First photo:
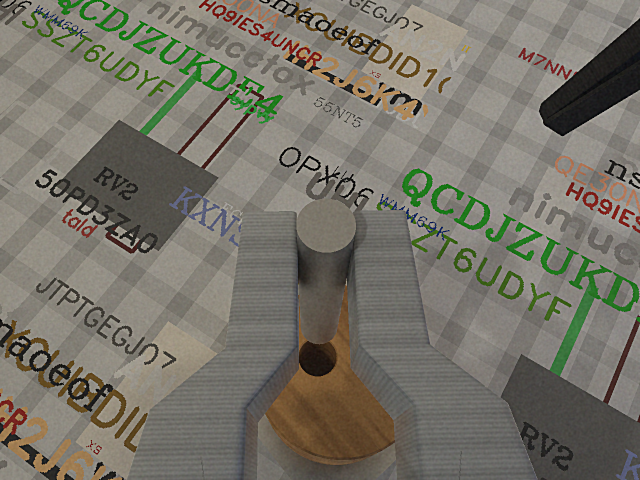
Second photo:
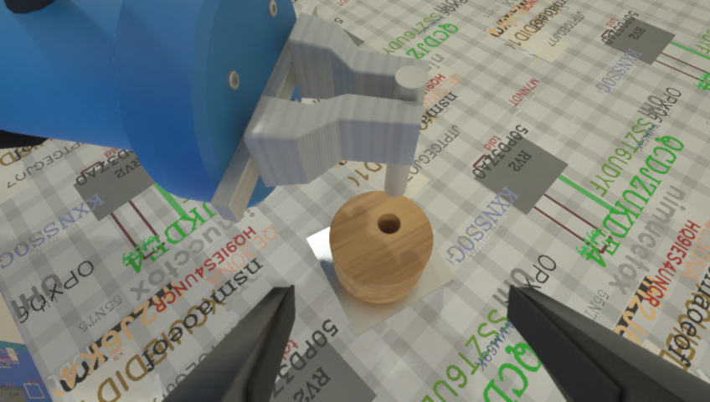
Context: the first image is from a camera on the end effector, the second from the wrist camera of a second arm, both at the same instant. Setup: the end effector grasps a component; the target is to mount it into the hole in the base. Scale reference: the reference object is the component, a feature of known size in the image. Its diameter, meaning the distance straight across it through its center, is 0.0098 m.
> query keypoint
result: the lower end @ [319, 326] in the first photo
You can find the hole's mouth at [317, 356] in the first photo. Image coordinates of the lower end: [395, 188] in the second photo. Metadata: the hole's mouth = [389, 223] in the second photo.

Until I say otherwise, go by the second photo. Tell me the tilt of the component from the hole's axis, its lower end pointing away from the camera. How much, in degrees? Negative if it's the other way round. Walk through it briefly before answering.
If it were straight, the component would be seen about 32° from end-on
It's seen about 32° from end-on
Its tail end leans 32 - 32 = 0°
Final answer: 0

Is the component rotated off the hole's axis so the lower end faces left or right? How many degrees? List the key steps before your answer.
Lower end at [395, 188]
50 mm back along its center line: [407, 107]
If it were straight, that would be at [407, 107]
The difference has a component of 0.6 px left
At about 3.06 px/mm, that's 0.6 / 3.06 = 0.2 mm
Its tail end leans asin(0.2 / 50) = 0° that way
Final answer: 0°

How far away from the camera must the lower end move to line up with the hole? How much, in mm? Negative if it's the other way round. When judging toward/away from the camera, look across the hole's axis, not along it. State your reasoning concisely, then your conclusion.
The second photo: lower end at [395, 188], hole at [389, 223]
The first photo: lower end at [319, 326], hole at [317, 356]
Let g be the gap along the axis, d the offset away from the second photo's camera, and s the offset to the right in the second photo
s ≈ 0.3 mm
In the second photo it looks 16.2 mm out along the axis: 0.44 g + 0.9 d = 16.2
In the first photo it looks -0.3 mm across the axis (right is positive): -0.99 d - 0.11 s = -0.3
Solving: g = 36.3 mm, d = 0.3 mm
Final answer: -0.3
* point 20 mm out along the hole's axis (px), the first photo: [318, 341]
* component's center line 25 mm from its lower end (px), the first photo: [321, 296]
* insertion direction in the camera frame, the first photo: [-0.02, 0.41, 0.91]
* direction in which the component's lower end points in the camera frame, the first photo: [-0.02, 0.41, 0.91]
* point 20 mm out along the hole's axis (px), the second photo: [391, 205]
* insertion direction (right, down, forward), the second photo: [0.02, 0.49, 0.87]
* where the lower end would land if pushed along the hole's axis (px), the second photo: [389, 222]
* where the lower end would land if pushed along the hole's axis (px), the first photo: [316, 355]
